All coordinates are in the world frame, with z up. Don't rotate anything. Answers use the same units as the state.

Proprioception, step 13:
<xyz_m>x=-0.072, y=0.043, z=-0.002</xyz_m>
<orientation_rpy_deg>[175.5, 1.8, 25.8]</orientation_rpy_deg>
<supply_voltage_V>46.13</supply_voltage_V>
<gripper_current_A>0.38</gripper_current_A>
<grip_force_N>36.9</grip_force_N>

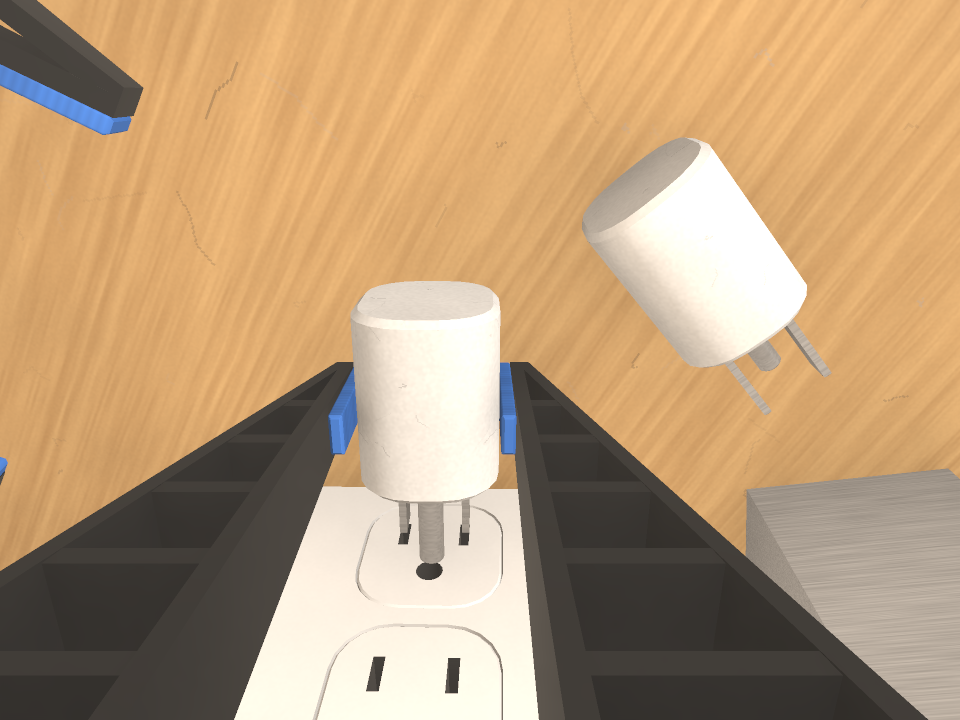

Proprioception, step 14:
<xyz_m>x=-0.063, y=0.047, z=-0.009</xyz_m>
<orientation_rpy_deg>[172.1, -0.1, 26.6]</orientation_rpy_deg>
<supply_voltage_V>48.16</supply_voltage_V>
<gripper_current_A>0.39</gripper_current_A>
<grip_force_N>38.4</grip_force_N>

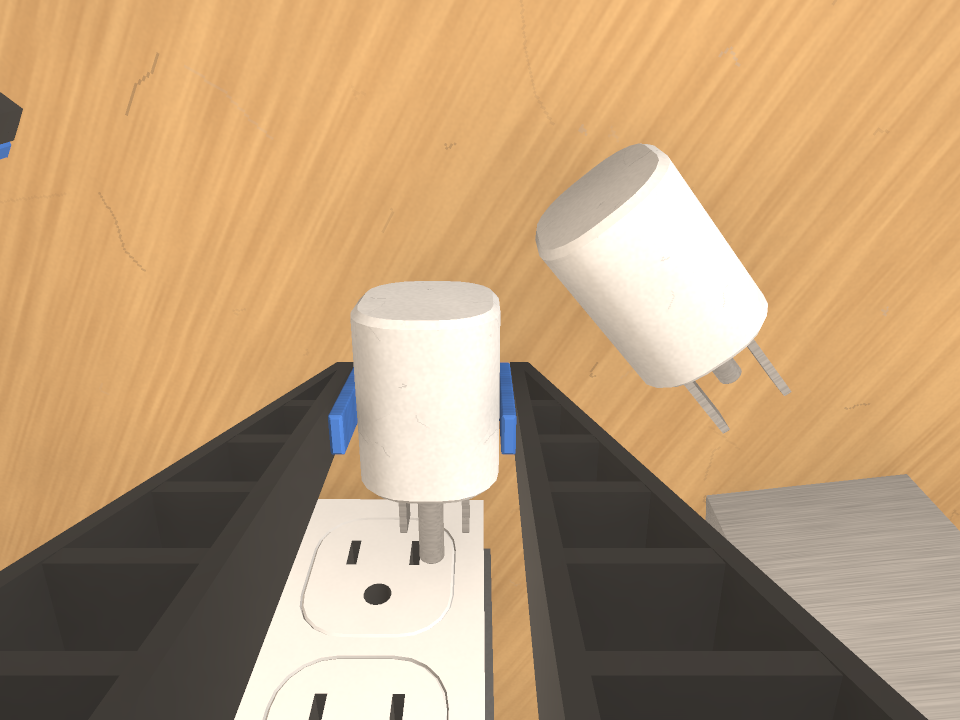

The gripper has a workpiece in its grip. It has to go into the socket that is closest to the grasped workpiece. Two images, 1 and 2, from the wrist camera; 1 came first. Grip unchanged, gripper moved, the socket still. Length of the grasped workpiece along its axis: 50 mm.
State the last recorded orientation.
[172.1, -0.1, 26.6]
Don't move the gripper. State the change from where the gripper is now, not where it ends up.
x=0.000, y=0.000, z=0.000
